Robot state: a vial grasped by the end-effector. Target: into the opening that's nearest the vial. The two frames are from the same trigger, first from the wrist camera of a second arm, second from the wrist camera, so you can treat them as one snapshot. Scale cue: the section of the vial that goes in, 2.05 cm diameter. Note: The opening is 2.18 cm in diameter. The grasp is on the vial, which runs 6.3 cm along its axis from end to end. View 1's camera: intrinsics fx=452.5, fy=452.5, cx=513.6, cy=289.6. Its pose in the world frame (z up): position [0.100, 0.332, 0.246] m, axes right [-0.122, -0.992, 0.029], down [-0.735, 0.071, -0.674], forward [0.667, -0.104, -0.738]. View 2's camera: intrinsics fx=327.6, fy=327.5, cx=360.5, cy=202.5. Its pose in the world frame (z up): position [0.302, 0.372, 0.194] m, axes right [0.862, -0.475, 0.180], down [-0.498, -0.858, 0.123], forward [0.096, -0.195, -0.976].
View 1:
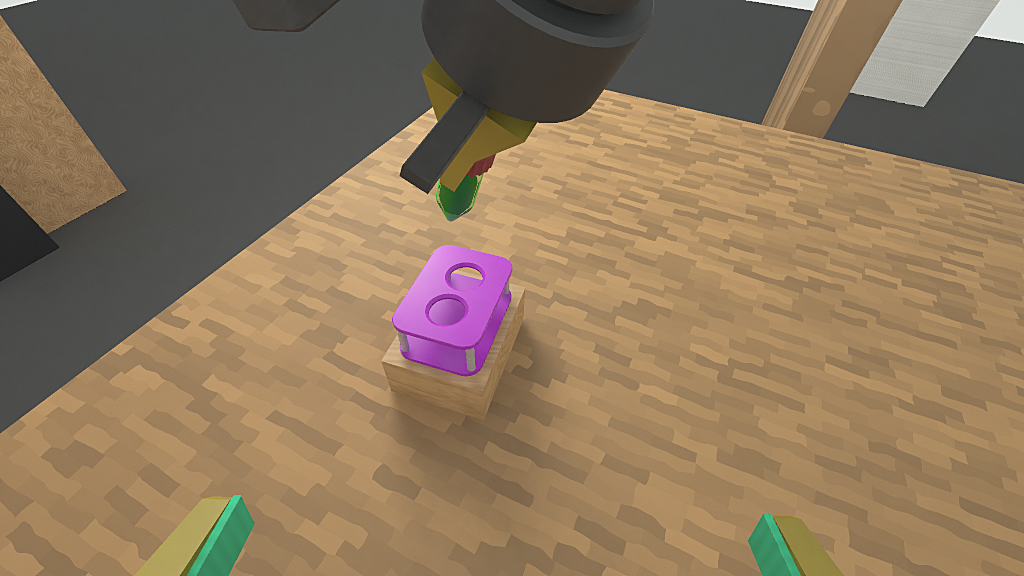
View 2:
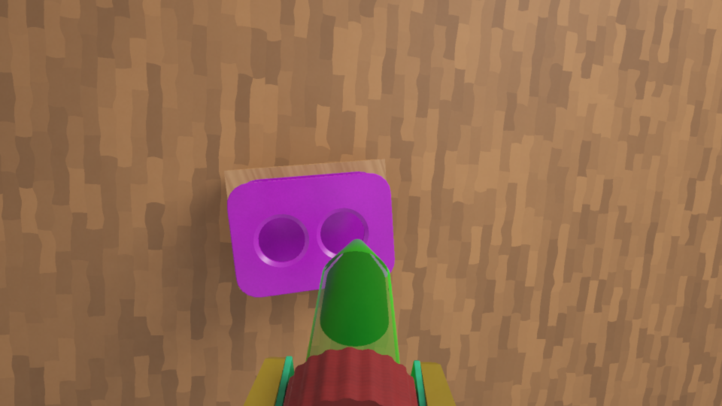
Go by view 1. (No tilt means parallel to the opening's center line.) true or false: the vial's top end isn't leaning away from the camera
true
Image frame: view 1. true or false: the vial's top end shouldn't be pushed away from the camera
false
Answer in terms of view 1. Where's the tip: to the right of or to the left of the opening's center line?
Left
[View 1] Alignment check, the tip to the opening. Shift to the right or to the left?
Right
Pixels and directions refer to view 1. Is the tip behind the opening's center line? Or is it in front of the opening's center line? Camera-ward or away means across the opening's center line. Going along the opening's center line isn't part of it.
Behind
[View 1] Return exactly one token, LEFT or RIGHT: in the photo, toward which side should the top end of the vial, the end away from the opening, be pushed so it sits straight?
LEFT
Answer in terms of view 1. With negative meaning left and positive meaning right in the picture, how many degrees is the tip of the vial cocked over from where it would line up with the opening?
-11°
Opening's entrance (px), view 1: (465, 276)
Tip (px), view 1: (450, 217)
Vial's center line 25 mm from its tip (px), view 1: (457, 190)
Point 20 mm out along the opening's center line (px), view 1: (463, 253)
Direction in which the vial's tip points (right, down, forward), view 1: [-0.26, 0.41, 0.87]
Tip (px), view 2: (357, 245)
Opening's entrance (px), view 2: (343, 234)
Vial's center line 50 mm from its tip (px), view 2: (352, 377)
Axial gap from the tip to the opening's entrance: 45.9 mm
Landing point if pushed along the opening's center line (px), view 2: (341, 221)
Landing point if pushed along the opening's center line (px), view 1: (456, 274)
